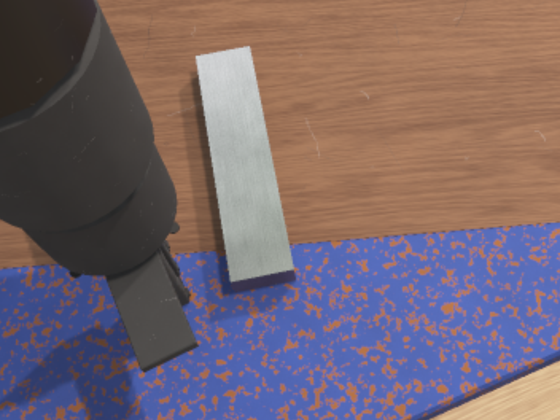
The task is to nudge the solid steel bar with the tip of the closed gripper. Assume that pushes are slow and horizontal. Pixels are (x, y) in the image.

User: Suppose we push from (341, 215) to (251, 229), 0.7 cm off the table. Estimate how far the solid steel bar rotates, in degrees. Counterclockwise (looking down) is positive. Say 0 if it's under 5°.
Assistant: -20

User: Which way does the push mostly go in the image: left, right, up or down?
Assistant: left
